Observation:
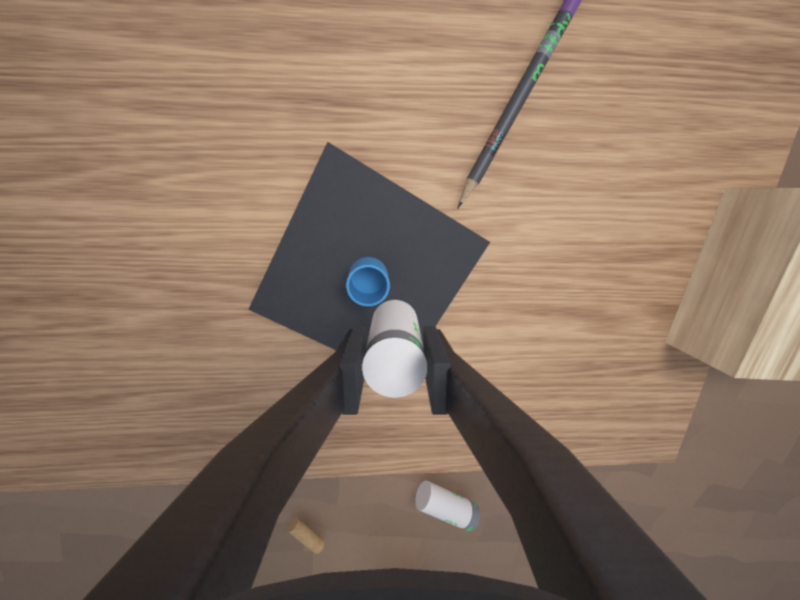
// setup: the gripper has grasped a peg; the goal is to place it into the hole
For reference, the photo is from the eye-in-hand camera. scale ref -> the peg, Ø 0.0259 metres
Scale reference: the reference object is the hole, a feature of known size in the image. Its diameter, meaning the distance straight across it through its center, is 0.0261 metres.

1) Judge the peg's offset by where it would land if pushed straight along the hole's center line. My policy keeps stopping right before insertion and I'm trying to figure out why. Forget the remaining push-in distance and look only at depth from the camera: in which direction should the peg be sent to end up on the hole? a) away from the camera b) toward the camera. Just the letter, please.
b

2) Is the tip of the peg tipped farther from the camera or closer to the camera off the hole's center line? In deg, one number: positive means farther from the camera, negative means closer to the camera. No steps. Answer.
5

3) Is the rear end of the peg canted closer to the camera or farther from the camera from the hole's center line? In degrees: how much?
5° closer

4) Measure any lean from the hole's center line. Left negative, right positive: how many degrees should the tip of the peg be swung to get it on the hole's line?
-4°
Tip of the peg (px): (394, 321)
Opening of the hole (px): (368, 285)
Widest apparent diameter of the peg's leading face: 45 px
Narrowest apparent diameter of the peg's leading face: 42 px
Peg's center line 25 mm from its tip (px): (394, 337)
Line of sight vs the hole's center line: 16°
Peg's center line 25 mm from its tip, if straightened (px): (398, 340)
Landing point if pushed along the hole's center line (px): (391, 300)
